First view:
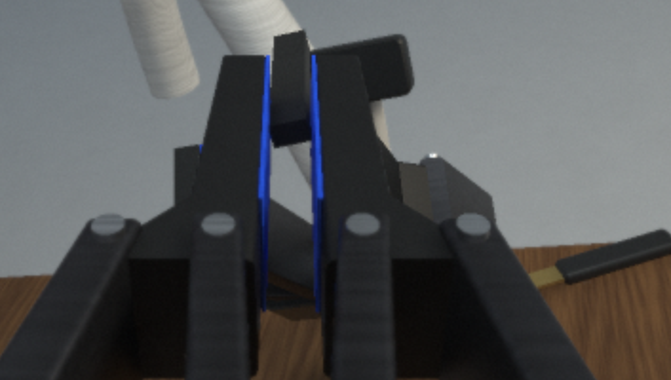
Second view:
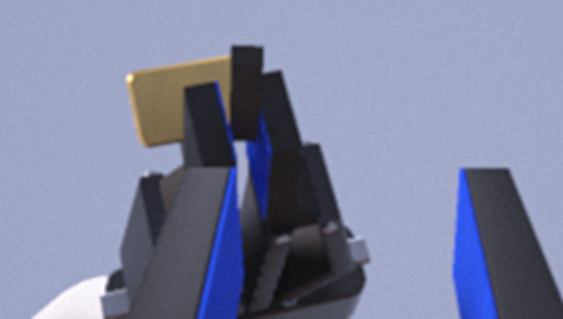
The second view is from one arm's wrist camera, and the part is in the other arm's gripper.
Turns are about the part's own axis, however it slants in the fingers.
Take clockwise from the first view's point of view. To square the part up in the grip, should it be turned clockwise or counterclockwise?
Clockwise
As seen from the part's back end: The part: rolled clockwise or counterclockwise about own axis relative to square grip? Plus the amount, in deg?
Counterclockwise, 14°
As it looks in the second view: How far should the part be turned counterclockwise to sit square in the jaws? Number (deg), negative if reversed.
14
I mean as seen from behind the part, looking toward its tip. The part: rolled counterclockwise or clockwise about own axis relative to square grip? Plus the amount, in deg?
Counterclockwise, 14°
